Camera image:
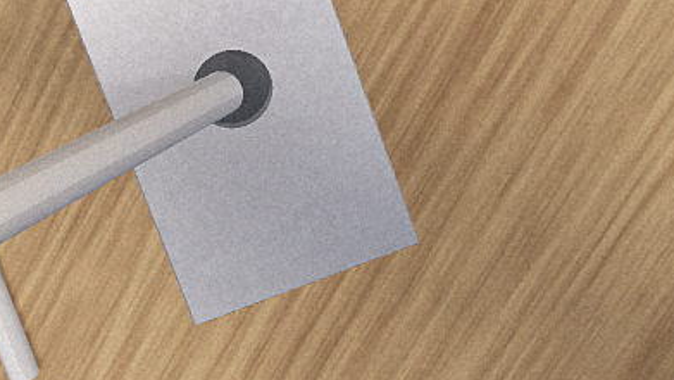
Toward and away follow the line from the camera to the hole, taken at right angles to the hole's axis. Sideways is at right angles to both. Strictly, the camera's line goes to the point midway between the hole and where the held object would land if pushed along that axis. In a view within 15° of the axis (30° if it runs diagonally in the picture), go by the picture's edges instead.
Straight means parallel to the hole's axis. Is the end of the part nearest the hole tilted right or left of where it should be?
right

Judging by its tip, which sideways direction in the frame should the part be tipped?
Left

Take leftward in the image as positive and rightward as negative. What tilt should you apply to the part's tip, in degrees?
24.5°

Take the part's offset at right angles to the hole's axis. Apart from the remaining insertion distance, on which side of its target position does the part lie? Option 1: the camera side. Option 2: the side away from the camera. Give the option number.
1

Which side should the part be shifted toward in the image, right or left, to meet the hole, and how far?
Right, 2 mm

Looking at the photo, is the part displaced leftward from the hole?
Yes

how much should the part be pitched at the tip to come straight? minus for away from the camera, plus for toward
+17.0°
